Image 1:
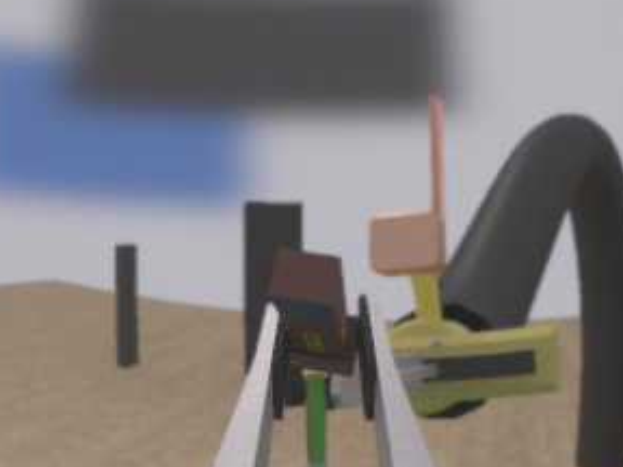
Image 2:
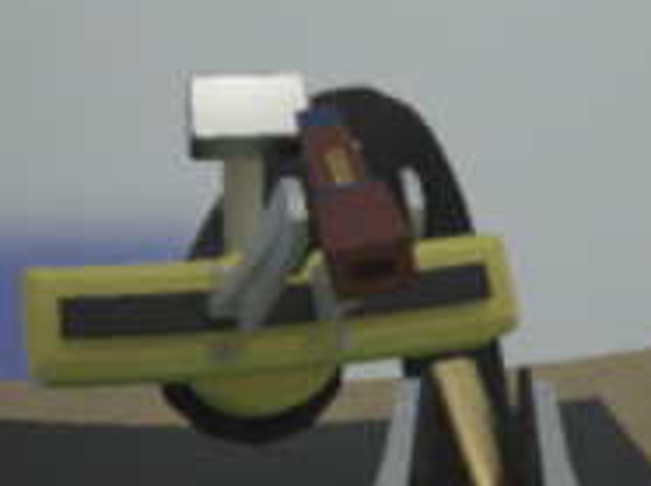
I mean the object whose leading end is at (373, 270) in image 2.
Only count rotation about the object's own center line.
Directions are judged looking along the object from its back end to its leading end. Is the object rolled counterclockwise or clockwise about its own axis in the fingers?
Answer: clockwise
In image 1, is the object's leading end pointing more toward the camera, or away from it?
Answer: away
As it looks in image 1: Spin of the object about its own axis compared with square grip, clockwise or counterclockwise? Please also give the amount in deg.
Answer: 11° clockwise
